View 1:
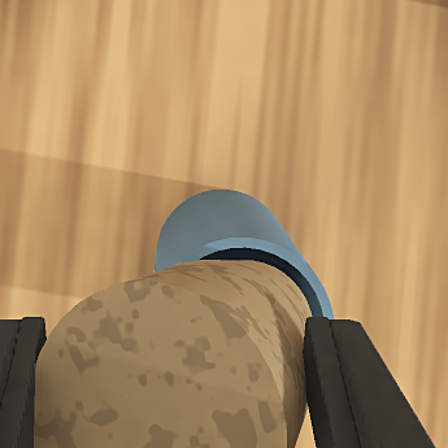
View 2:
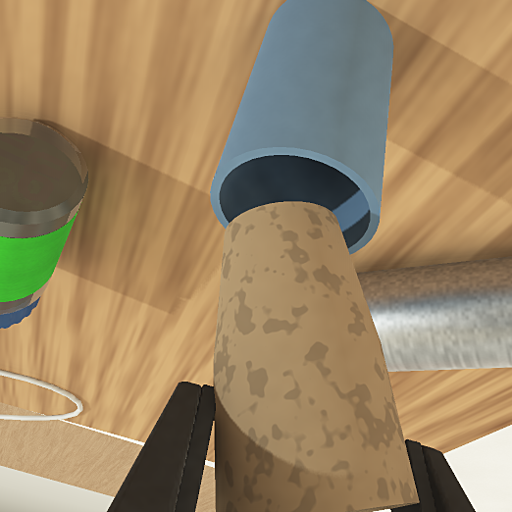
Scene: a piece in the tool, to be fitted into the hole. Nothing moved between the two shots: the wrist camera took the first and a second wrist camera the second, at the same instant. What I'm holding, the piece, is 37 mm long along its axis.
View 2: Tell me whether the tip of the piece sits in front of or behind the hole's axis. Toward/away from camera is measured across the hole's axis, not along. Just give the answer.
behind
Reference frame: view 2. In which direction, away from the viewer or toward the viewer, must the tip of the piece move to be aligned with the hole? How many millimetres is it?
toward, 1.6 mm
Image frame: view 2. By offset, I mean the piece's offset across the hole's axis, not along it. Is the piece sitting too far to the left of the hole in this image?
Yes
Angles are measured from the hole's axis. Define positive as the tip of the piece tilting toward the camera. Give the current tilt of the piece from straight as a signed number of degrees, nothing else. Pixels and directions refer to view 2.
8.5
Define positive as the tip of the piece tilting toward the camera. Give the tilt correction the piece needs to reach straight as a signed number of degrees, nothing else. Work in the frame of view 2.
-8.5
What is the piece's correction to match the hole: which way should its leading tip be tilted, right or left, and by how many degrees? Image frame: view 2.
Right, 17.6 degrees
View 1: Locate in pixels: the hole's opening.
(241, 331)
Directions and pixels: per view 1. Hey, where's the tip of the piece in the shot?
(250, 325)
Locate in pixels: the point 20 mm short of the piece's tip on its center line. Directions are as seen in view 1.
(206, 368)
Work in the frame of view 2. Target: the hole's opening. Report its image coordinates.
(293, 211)
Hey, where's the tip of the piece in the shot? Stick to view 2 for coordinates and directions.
(281, 231)
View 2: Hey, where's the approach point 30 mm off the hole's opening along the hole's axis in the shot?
(250, 413)
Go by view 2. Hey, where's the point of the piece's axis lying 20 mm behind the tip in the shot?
(299, 370)
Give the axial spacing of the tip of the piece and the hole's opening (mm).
2.9 mm
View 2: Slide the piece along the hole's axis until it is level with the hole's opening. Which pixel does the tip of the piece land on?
(285, 216)
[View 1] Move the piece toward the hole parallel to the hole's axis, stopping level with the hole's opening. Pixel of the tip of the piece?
(247, 318)
